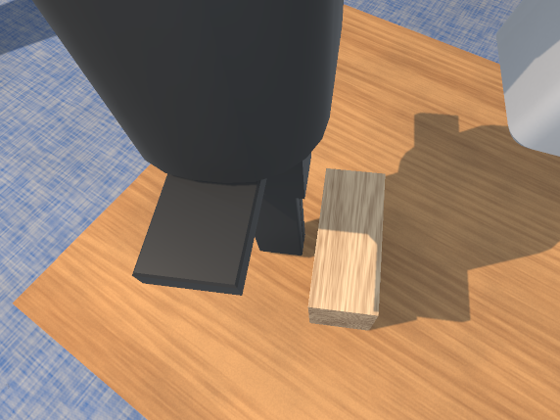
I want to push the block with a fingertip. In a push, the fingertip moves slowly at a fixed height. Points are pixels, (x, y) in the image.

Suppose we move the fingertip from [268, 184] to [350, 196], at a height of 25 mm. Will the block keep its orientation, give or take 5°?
No
